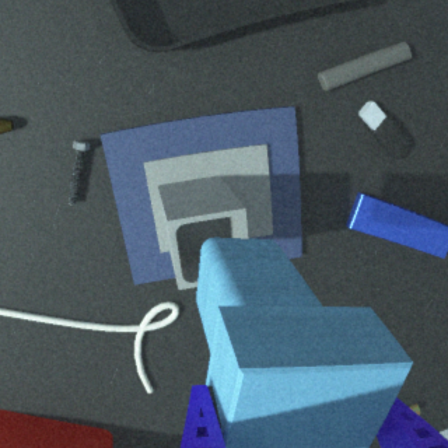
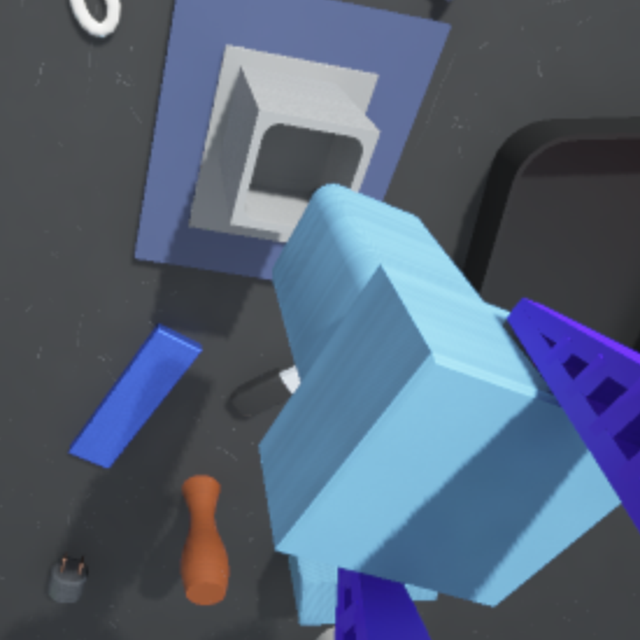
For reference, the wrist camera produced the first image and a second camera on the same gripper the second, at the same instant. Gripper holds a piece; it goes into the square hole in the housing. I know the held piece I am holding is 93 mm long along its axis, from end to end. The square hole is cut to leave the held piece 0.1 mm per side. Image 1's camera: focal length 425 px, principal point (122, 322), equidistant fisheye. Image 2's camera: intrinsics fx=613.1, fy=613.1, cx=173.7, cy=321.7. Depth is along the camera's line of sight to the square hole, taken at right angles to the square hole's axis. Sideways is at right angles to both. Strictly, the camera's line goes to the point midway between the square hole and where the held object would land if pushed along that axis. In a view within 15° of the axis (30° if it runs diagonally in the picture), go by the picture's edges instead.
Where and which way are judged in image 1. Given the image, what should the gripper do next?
Turn the piece 12° counterclockwise, as seen from its back end. Move the piece 6.6 mm left and 5.2 mm to the far side. Then push it straight in.
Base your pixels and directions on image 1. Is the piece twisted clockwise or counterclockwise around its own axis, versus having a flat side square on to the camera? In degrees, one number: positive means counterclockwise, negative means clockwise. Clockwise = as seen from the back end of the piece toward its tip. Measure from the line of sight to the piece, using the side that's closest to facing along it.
-31
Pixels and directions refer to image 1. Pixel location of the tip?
(237, 275)
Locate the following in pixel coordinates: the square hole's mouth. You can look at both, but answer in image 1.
(211, 250)
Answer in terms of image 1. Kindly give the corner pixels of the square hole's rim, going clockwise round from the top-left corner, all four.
(174, 225), (240, 214), (245, 273), (183, 284)
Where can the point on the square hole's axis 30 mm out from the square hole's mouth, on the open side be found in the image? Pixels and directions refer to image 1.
(222, 276)
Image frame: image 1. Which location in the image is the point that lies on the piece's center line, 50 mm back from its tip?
(269, 343)
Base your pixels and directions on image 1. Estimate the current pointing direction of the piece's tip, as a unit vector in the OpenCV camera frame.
[0.00, -0.56, 0.83]
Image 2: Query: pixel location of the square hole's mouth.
(302, 180)
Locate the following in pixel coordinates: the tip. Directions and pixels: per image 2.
(344, 252)
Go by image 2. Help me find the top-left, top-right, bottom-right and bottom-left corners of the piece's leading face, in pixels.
(322, 178), (429, 222), (364, 316), (265, 280)
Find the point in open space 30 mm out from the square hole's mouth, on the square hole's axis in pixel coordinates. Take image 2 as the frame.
(319, 216)
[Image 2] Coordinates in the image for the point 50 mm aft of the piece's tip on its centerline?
(395, 354)
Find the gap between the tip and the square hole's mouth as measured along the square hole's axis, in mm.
42.6 mm
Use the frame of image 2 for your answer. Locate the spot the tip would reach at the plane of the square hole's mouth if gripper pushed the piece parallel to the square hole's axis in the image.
(317, 196)
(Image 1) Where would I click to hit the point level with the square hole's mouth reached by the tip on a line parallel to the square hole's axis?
(218, 237)
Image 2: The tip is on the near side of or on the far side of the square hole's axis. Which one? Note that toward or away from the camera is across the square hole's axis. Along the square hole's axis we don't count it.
far side
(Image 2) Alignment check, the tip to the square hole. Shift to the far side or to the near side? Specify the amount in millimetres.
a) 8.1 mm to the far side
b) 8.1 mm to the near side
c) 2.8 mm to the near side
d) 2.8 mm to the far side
b
